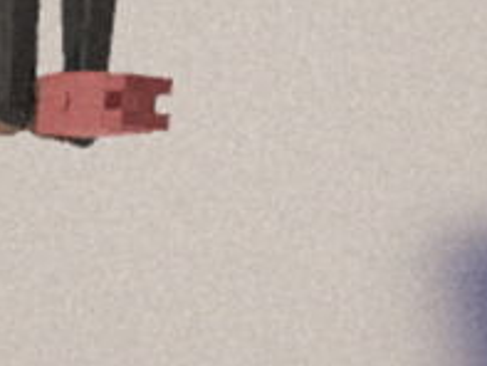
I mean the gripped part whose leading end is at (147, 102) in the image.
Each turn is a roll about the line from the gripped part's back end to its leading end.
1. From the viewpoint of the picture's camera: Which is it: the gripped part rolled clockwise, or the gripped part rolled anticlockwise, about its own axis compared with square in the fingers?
anticlockwise
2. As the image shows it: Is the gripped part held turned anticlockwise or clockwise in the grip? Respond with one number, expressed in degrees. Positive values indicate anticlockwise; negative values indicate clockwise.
12
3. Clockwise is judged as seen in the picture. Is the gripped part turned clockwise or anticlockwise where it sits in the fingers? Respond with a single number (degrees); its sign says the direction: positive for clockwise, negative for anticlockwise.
-12
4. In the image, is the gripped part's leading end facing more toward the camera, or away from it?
toward
